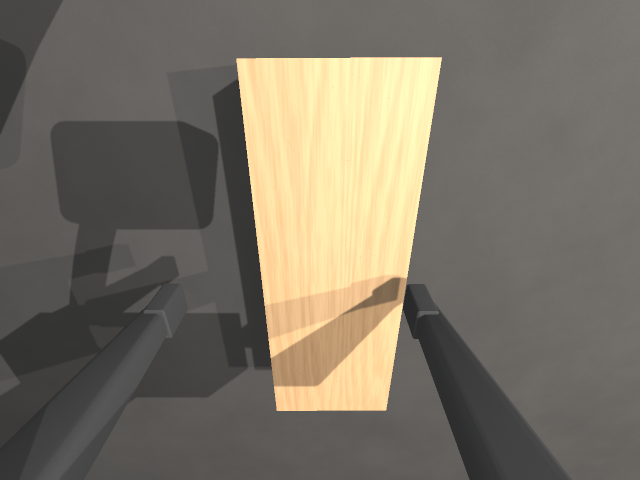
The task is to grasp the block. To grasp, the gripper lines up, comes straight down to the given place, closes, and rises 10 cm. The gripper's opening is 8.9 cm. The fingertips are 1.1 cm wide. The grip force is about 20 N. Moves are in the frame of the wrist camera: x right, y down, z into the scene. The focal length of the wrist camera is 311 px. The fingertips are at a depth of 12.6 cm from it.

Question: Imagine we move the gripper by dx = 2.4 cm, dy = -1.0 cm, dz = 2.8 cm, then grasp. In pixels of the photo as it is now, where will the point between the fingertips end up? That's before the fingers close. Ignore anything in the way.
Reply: [346, 265]

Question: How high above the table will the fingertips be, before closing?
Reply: 2.5 cm

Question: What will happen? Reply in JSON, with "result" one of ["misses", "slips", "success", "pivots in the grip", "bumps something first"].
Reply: {"result": "success"}

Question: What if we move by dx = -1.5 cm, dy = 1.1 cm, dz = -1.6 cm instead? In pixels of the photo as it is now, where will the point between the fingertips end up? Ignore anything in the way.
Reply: [249, 335]

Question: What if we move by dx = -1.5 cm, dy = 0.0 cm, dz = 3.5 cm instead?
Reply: [271, 284]

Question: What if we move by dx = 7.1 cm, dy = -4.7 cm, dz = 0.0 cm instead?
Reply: [469, 181]

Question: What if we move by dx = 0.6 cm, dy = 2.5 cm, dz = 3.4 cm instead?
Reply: [312, 333]

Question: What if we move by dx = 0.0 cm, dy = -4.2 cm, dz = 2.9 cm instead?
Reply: [299, 202]

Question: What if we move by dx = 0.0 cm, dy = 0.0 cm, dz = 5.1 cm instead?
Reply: [302, 280]

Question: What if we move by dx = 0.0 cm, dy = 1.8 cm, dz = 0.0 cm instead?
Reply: [295, 341]

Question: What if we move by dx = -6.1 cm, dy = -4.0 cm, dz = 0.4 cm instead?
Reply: [151, 199]
